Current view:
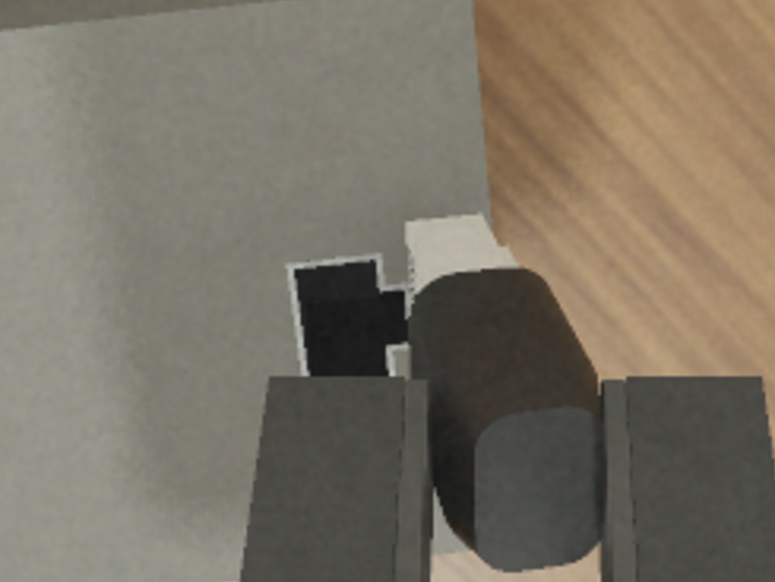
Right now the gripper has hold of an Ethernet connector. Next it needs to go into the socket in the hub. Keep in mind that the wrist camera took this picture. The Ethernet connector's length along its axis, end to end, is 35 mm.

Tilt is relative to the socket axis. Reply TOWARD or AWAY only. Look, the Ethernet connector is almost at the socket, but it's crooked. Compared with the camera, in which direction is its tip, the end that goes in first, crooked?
AWAY
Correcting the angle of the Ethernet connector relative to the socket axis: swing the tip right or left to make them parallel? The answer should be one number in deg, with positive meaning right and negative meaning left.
7
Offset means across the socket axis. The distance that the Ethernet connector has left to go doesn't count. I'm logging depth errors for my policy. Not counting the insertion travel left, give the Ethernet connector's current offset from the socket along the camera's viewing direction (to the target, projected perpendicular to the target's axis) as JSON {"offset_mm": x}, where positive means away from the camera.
{"offset_mm": -5.3}
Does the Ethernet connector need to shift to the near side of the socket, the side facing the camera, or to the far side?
far
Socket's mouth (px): [342, 323]
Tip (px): [445, 277]
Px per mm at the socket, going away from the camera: 9.7
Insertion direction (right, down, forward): [-0.12, -0.41, 0.91]
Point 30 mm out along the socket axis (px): [356, 525]
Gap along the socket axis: 3.3 mm
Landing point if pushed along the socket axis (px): [442, 259]
